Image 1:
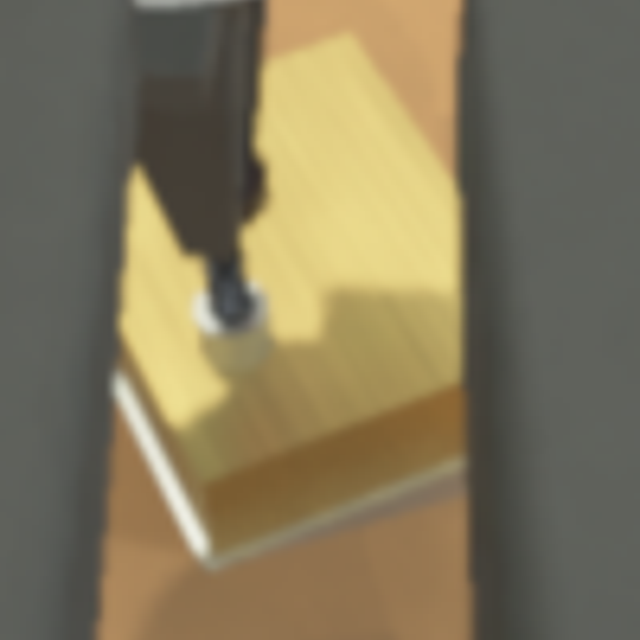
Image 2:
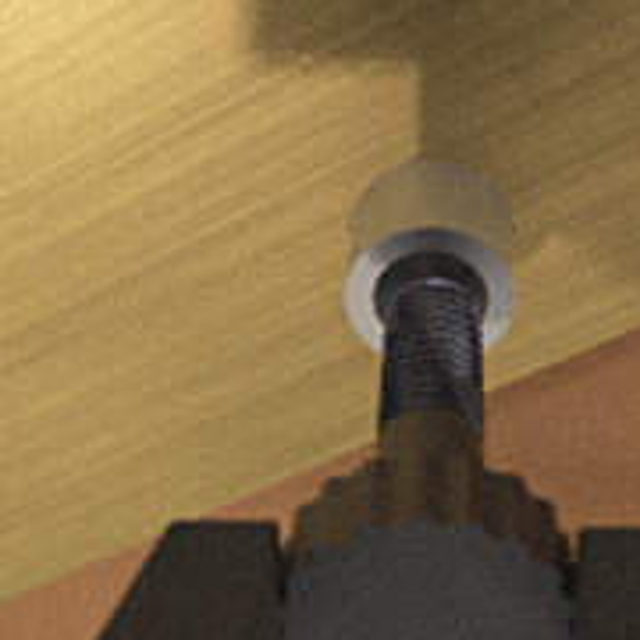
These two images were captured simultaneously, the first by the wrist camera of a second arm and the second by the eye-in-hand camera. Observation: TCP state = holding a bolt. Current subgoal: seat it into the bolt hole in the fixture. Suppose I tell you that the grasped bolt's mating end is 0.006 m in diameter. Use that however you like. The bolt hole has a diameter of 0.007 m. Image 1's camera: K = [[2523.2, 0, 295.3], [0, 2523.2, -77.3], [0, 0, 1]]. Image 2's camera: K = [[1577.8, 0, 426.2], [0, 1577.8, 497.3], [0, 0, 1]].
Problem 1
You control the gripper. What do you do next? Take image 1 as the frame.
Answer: It's lined up and straight, so slide it straight in.
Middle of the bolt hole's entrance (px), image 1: [231, 306]
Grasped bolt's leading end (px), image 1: [228, 301]
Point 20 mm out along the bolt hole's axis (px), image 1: [219, 205]
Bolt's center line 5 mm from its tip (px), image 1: [225, 276]
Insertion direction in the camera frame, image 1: [0.07, 0.76, 0.65]
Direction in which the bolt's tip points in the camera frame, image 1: [0.07, 0.76, 0.65]
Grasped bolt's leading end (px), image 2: [433, 316]
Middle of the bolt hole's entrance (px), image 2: [430, 299]
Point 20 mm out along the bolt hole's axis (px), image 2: [424, 533]
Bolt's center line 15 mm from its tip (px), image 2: [429, 487]
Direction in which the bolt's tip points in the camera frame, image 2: [0.02, -0.68, 0.73]
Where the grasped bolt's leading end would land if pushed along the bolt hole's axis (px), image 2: [433, 303]
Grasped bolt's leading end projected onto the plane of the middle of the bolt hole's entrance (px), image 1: [229, 307]
